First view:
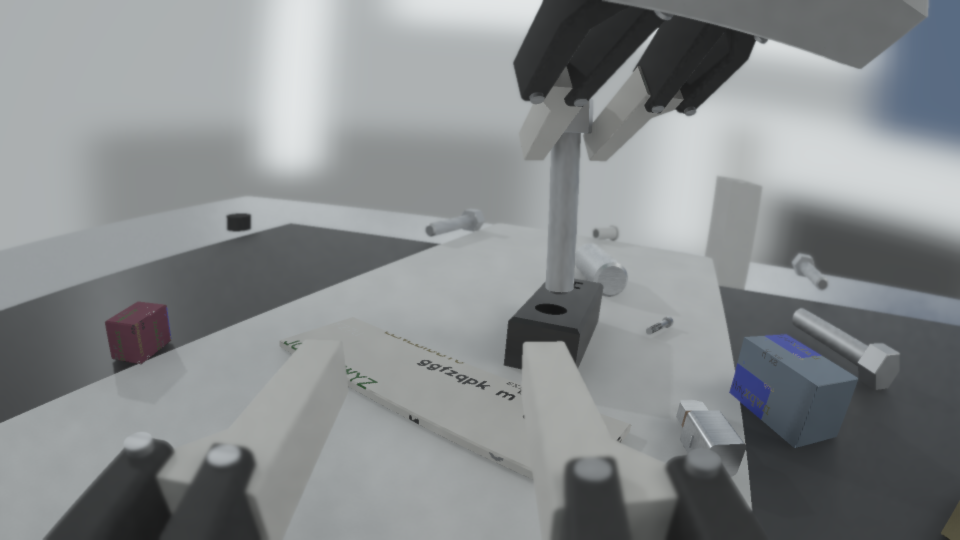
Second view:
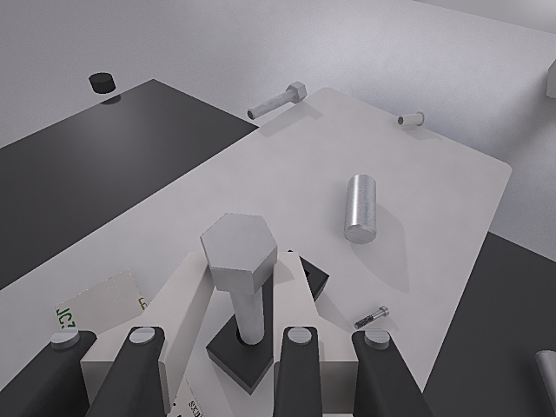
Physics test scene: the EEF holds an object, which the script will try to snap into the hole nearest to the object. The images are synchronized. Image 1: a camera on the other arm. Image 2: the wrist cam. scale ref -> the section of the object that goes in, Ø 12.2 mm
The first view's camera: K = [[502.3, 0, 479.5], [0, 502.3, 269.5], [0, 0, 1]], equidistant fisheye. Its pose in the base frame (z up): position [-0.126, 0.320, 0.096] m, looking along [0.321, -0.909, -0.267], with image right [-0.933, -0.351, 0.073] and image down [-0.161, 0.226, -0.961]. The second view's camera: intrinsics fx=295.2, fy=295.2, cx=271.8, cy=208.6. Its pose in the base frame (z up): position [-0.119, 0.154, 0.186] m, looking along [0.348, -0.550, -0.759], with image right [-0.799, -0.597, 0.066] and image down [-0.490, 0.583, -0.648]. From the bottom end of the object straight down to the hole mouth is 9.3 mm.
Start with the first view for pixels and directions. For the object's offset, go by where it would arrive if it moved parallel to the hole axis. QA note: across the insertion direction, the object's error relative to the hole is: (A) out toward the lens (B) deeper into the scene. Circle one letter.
A

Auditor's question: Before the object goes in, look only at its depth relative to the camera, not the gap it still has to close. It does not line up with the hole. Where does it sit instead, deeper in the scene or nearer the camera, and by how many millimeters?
Nearer the camera, 2 mm

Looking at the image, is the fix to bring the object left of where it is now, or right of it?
The fix is to bring it left.

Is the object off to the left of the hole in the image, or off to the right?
It's off to the right.

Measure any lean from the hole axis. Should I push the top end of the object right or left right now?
Right

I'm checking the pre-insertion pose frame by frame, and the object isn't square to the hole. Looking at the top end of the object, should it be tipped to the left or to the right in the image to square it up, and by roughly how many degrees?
To the right, about 3°

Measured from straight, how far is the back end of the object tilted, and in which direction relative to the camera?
2°, toward the camera

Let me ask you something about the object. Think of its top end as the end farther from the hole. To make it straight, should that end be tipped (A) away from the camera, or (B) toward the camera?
A
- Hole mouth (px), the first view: (551, 309)
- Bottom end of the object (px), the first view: (559, 291)
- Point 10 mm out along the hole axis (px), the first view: (553, 287)
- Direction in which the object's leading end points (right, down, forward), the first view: [-0.01, 0.96, 0.28]
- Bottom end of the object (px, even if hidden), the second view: (252, 332)
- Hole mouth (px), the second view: (249, 332)
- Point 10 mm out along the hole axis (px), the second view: (250, 326)
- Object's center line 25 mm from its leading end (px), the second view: (249, 314)
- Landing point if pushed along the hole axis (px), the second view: (252, 338)
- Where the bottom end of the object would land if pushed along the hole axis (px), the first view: (556, 311)
